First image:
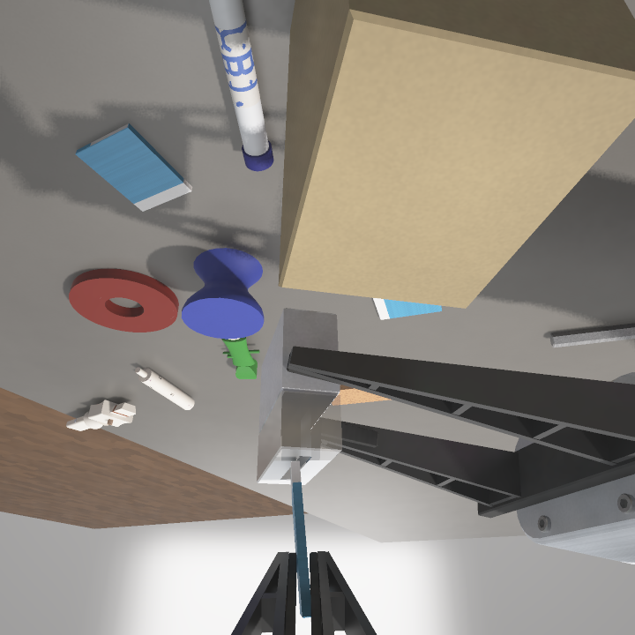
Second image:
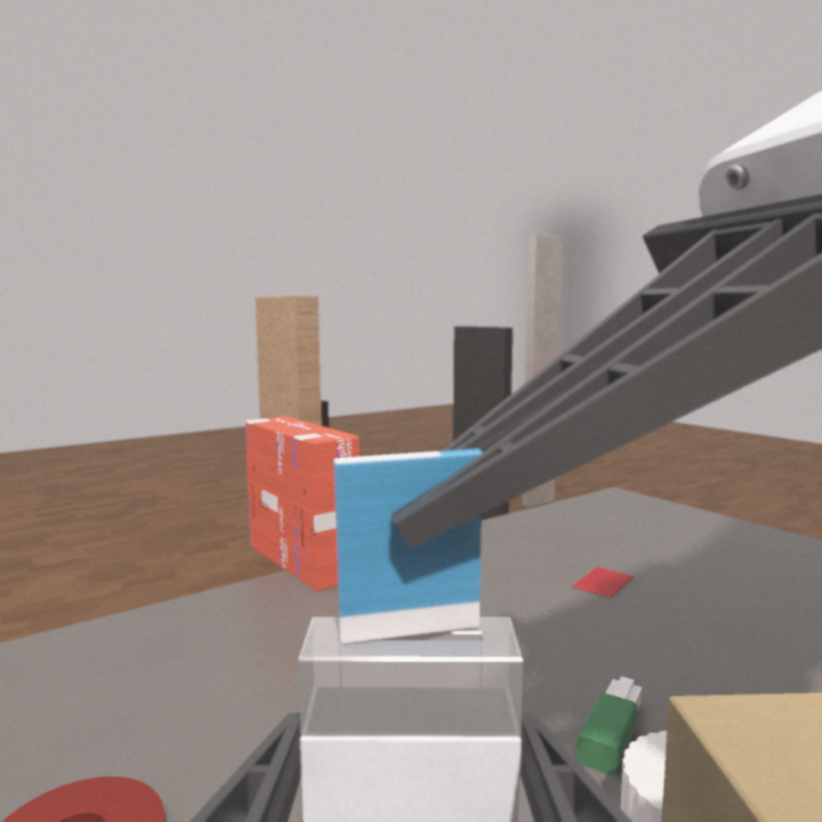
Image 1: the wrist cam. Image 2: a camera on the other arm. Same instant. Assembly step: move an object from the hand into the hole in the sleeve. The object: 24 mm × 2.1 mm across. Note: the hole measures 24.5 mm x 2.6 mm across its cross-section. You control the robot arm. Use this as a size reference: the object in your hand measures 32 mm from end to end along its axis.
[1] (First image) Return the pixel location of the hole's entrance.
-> [295, 469]
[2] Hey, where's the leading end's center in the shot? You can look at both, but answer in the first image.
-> [294, 471]
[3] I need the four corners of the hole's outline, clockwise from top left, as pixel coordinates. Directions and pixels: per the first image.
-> [300, 456], [311, 456], [290, 479], [281, 479]
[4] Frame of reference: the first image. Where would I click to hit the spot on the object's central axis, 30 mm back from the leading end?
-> [304, 605]
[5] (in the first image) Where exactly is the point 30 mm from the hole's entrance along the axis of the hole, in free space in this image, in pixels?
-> [294, 603]
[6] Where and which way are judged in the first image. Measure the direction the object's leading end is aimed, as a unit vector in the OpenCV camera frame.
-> [-0.10, -0.87, 0.48]
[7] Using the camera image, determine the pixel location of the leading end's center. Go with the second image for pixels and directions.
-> [410, 632]
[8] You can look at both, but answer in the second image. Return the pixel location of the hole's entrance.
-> [410, 636]
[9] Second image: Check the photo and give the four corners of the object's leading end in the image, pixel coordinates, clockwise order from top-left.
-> [340, 636], [475, 620], [479, 627], [341, 644]
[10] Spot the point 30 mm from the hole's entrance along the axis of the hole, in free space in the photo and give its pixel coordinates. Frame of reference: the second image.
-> [410, 466]
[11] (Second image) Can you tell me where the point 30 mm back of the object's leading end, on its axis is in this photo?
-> [409, 467]
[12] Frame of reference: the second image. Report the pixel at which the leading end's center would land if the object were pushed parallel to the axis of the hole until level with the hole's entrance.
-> [410, 635]
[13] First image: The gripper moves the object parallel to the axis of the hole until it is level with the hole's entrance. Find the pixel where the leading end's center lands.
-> [294, 469]
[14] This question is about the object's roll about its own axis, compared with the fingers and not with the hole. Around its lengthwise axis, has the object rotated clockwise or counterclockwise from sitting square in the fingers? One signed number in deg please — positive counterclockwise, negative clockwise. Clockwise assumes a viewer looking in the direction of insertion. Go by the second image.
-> -1
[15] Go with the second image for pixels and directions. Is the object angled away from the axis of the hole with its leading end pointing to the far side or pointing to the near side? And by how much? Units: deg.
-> Far side, 5 deg
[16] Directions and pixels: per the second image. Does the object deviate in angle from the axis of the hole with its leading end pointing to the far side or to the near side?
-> Far side
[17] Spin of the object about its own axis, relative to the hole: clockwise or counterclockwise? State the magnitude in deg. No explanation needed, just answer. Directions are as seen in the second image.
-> Counterclockwise, 12 deg
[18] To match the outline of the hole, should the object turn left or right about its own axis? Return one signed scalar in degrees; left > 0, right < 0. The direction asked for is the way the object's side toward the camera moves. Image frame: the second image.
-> 12
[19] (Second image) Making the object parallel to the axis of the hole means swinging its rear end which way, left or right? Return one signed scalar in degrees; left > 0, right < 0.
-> 0
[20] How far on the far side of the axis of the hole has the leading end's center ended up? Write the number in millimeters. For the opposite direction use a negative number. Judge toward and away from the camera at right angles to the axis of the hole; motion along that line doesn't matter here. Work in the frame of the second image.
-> 0.1
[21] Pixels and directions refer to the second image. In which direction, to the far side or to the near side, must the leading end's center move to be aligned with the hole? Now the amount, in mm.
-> Near side, 0.1 mm
